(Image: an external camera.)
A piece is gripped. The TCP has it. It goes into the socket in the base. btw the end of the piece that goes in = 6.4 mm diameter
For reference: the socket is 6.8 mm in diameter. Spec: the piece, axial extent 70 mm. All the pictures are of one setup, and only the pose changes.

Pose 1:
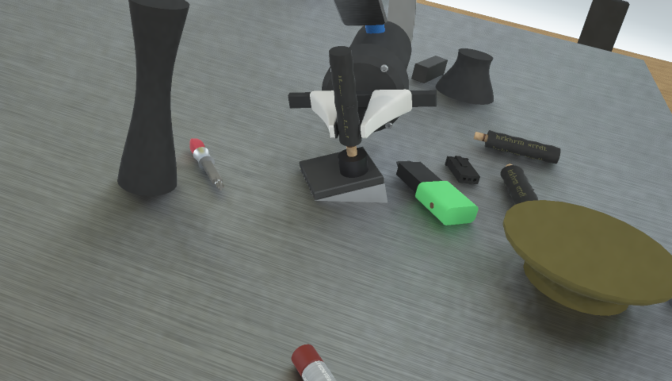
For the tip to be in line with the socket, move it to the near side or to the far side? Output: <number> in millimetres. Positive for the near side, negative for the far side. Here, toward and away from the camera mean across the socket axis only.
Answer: 0.0
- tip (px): (352, 154)
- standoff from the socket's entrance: 0.2 mm

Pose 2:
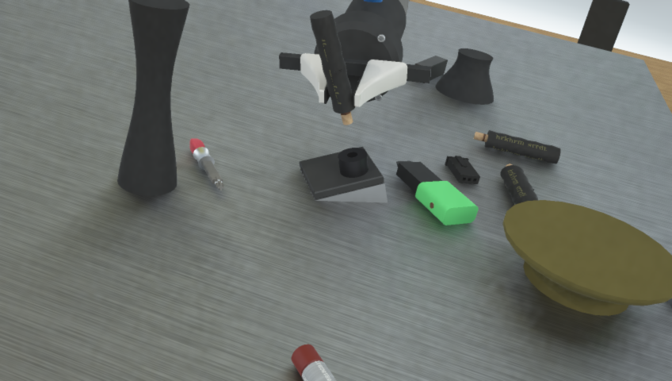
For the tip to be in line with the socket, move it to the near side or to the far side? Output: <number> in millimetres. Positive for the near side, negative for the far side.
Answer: 1.8
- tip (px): (348, 122)
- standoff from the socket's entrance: 22.0 mm

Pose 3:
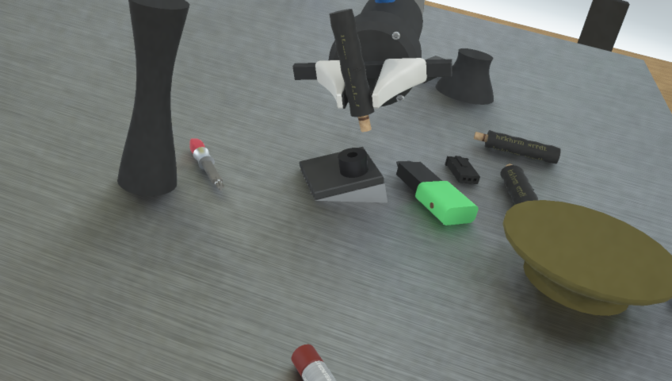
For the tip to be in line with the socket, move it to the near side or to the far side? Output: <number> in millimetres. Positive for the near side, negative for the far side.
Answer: -21.2
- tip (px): (366, 130)
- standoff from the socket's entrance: 27.2 mm

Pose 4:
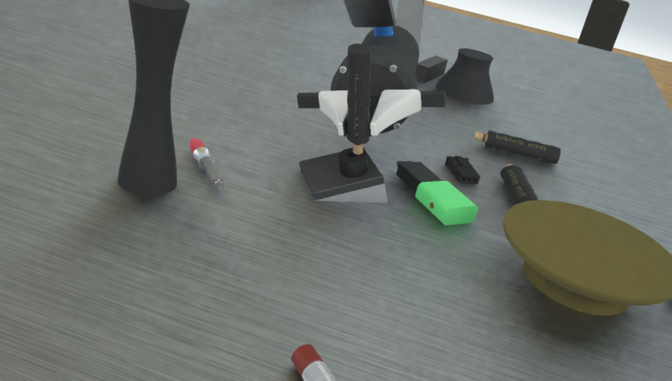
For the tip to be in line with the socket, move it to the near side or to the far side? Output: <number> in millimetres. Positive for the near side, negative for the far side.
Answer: 2.0
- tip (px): (357, 151)
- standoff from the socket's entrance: 0.5 mm

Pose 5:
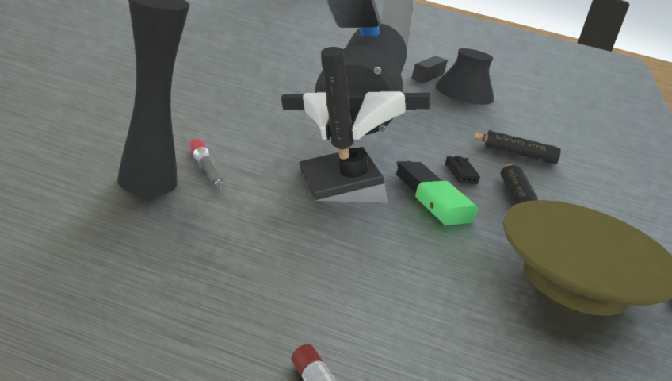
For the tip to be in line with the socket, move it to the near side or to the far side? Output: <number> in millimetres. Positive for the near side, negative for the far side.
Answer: -3.1
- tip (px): (344, 156)
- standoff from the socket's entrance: 1.0 mm

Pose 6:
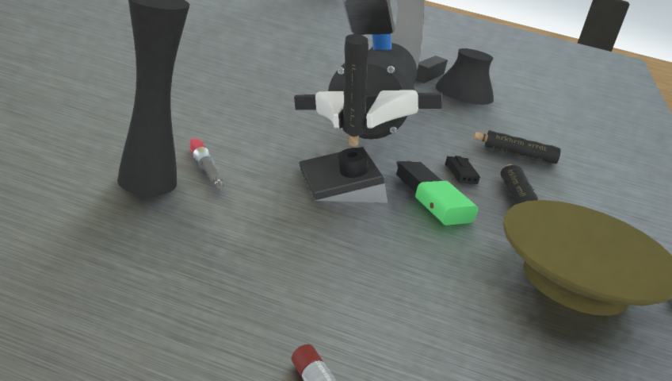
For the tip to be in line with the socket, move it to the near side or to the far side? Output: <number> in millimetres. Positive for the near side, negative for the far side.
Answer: 2.7
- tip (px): (353, 143)
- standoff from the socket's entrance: 6.4 mm

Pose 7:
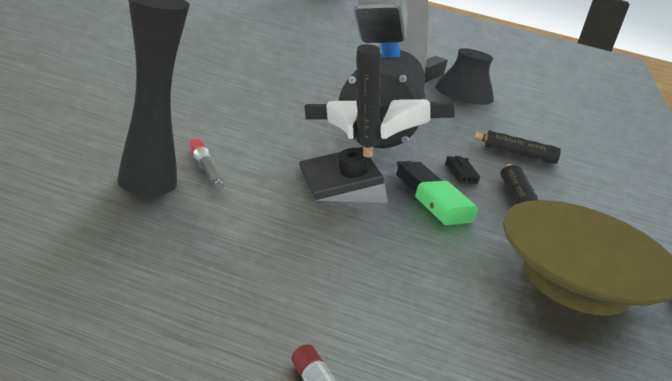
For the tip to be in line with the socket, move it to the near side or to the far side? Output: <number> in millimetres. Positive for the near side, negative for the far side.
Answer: -5.3
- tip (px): (368, 155)
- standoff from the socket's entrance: 1.5 mm

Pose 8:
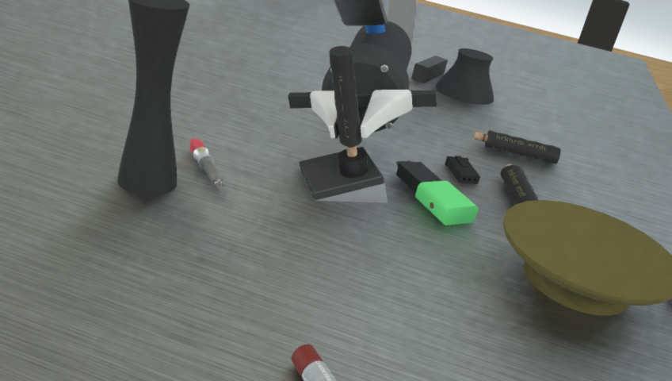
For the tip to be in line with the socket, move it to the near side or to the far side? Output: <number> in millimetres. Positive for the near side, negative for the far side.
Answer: 0.0
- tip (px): (352, 154)
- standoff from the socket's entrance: 0.2 mm
